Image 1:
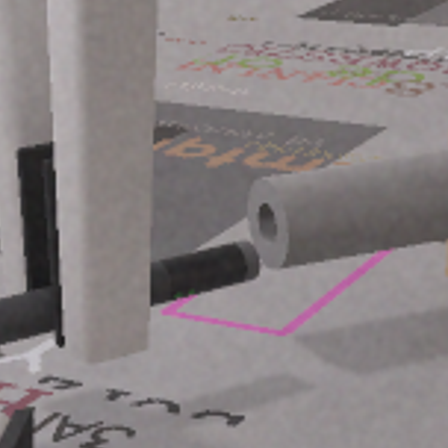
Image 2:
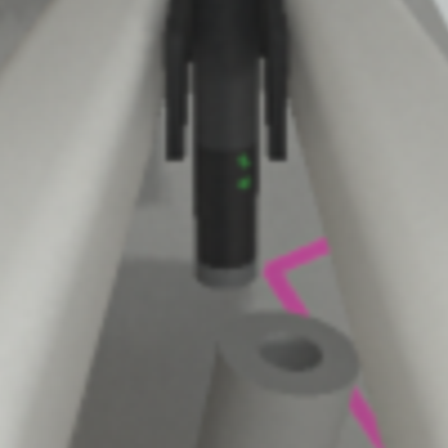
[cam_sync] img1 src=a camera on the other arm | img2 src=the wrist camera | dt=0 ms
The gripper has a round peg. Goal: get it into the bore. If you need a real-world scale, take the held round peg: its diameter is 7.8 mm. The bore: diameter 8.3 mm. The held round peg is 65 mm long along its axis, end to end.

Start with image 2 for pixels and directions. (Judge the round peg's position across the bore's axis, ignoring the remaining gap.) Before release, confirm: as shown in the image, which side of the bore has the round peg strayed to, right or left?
Left
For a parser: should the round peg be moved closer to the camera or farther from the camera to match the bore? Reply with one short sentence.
It should be moved closer to the camera.
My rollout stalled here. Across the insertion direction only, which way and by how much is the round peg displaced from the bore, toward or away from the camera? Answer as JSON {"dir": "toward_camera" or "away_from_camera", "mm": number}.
{"dir": "away_from_camera", "mm": 1.6}
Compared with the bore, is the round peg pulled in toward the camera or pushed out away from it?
Pushed out
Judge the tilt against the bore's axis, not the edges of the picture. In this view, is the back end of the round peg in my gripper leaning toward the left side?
Yes
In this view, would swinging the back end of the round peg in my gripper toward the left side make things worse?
Yes
